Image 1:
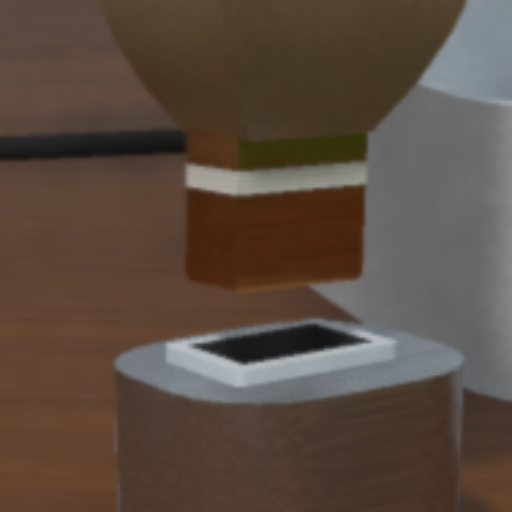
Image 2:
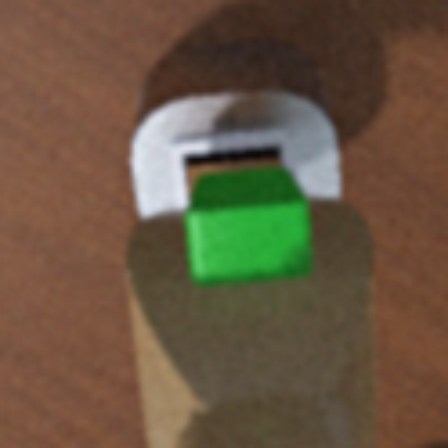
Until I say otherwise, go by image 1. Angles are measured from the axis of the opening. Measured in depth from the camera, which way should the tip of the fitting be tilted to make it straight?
Away from the camera
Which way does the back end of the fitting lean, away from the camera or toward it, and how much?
Away from the camera, 3 degrees.
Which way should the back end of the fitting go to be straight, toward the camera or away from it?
Toward the camera, by 3°.
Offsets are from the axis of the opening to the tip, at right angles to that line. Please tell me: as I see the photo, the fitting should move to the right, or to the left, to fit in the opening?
To the right
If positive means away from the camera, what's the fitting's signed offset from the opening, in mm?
+1.4 mm
